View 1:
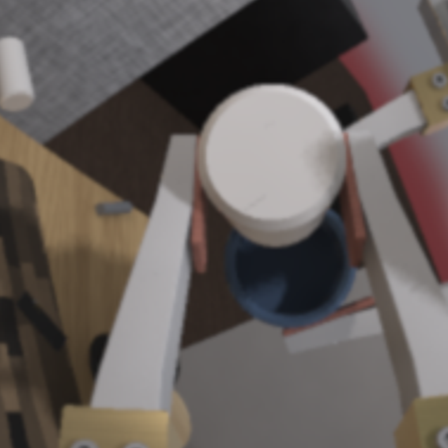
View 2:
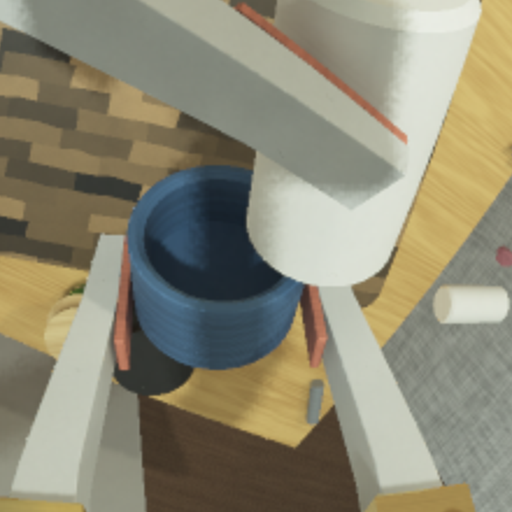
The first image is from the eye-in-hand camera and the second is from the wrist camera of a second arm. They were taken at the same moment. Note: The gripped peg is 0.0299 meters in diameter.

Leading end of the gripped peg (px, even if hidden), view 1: (275, 194)
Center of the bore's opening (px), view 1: (290, 262)
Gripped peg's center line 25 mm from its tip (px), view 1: (274, 180)
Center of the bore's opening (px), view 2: (221, 230)
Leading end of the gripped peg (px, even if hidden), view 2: (319, 232)
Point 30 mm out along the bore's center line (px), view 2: (230, 119)
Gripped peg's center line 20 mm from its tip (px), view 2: (339, 158)
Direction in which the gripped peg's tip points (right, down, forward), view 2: [-0.07, 0.72, 0.69]
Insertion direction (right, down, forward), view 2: [-0.06, 0.68, 0.73]
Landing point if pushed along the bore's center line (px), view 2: (317, 240)
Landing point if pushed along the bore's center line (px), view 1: (275, 195)
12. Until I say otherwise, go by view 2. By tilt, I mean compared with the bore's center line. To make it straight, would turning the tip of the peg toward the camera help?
No
